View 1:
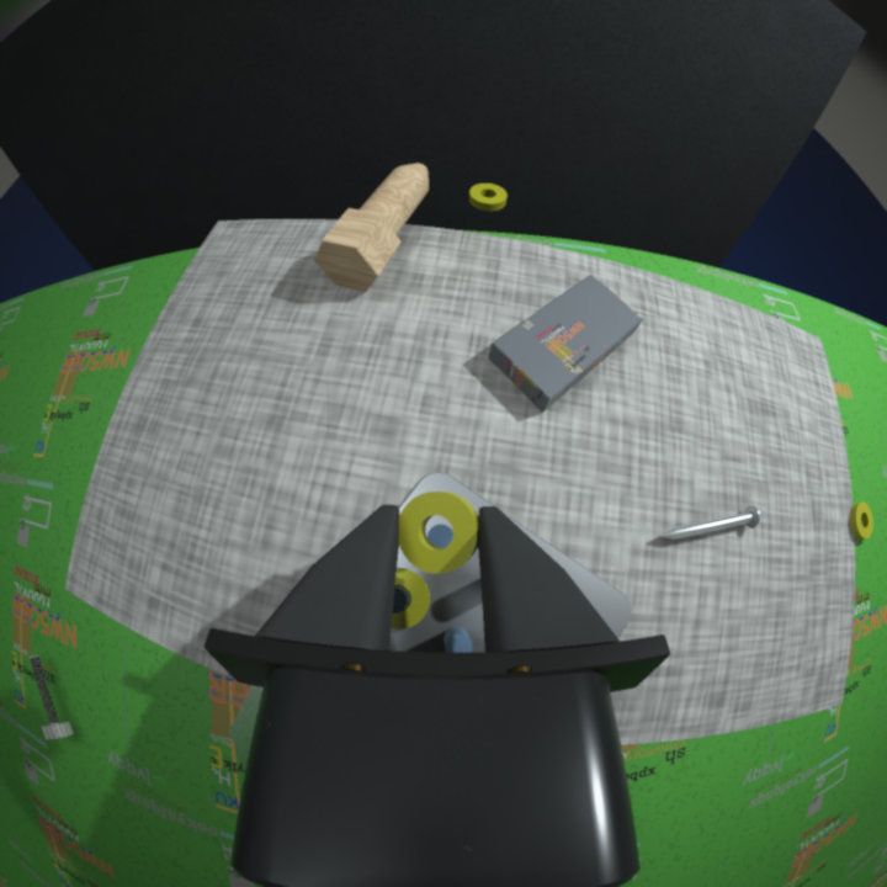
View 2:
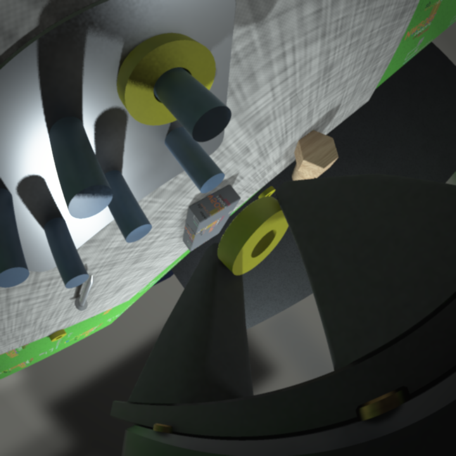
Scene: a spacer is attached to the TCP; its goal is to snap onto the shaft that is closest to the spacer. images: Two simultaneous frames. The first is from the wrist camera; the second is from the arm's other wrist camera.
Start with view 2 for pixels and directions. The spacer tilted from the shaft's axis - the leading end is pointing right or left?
left
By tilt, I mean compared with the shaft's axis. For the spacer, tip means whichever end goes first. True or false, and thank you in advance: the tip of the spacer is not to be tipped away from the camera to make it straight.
True
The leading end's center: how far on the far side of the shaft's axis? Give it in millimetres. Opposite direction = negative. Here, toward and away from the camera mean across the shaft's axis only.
0.1
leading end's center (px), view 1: x=441, y=530
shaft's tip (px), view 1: x=440, y=537
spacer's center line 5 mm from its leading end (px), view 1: x=437, y=532
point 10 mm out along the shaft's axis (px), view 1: x=440, y=534
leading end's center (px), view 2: x=248, y=230
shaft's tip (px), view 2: x=212, y=183
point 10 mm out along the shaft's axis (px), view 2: x=231, y=207
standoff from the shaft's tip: 18.6 mm
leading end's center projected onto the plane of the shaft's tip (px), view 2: x=212, y=183
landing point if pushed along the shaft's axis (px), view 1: x=441, y=537
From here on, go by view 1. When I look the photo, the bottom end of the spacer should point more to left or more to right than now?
left
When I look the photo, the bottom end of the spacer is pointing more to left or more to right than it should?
right
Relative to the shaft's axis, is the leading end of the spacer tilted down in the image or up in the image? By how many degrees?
up, 13 degrees
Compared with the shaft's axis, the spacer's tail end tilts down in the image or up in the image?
down
